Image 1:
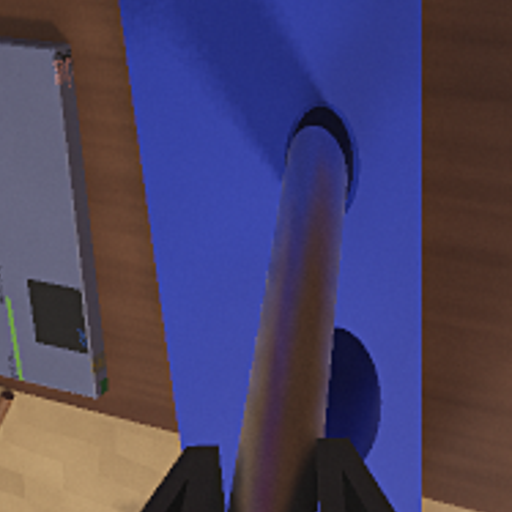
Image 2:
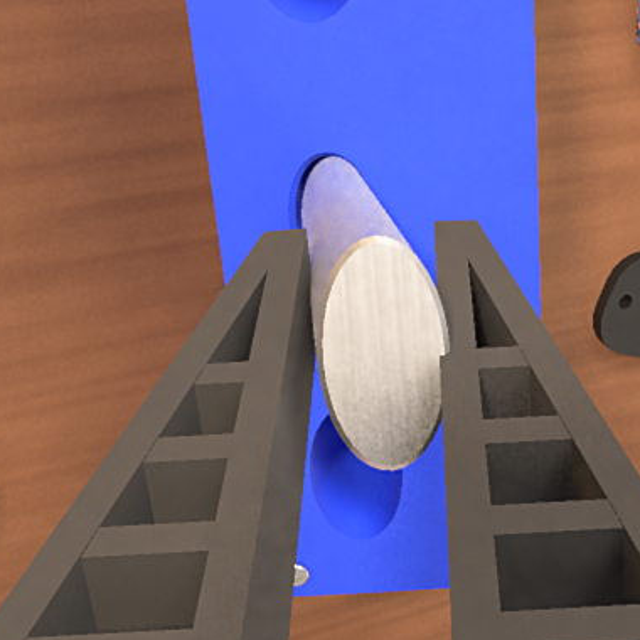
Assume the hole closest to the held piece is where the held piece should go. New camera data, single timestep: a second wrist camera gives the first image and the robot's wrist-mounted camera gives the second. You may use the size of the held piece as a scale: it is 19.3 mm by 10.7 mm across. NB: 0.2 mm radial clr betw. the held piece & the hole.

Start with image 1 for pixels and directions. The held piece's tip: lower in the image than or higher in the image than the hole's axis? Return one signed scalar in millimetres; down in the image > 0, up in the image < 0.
0.9
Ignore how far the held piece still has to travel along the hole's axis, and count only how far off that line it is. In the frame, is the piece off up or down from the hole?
down
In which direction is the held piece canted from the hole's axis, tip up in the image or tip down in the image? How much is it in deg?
17.4° up
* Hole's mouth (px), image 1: (322, 165)
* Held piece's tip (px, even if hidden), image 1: (316, 174)
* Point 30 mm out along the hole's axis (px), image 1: (328, 215)
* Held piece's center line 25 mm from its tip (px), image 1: (305, 261)
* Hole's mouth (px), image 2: (331, 218)
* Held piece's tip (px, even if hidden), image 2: (337, 220)
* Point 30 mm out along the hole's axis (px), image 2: (319, 308)
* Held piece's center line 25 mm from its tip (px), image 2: (344, 241)
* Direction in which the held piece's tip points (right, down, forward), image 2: [-0.11, -0.14, 0.98]
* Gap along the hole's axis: 2.9 mm
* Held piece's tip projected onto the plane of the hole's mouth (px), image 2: (338, 212)
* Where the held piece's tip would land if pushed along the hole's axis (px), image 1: (316, 170)
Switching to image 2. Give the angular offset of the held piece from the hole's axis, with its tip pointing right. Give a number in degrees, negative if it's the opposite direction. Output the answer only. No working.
-2.8
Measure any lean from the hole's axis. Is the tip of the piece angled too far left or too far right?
Too far left
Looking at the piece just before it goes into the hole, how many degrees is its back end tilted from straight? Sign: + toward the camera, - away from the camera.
+18.0°
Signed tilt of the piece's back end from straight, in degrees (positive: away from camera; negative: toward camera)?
-18.0°
